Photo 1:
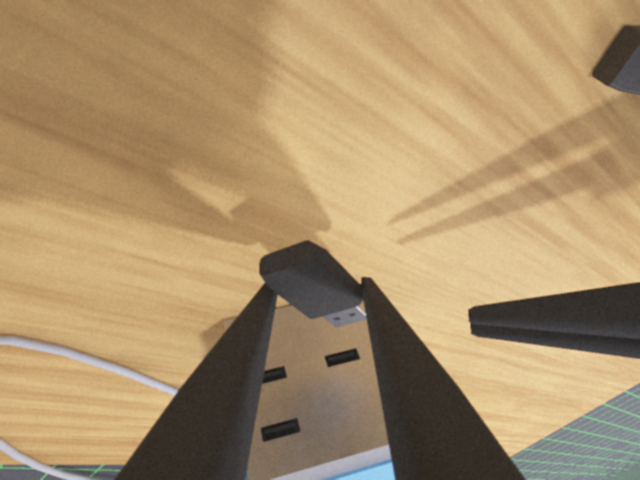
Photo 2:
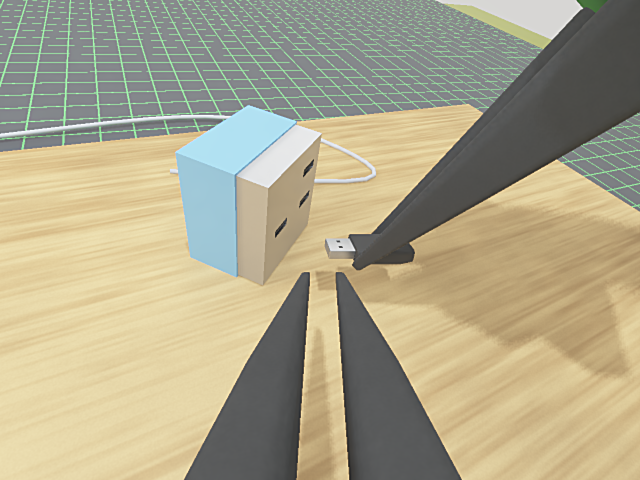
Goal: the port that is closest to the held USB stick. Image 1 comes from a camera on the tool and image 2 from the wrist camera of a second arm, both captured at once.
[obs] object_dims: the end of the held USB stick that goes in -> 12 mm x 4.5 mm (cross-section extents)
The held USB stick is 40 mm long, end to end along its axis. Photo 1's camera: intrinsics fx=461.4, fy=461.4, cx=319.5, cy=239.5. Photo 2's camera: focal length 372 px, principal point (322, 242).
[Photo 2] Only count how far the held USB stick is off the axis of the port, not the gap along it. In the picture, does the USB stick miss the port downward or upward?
It misses downward in the picture.
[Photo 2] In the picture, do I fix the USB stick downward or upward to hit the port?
Fix it upward in the picture.
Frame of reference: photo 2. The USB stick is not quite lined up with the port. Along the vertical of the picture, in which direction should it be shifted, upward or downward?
Upward
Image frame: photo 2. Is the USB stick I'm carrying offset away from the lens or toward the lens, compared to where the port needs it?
It's offset toward the lens.
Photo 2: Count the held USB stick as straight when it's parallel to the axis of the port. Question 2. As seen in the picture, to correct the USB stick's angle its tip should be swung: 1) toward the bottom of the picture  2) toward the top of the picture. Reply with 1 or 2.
2
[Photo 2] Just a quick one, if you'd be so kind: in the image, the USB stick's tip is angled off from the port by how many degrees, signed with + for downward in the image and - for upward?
+21°
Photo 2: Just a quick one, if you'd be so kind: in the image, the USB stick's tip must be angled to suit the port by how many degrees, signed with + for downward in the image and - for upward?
-21°
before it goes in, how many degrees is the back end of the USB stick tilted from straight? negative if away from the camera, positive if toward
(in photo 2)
-23°
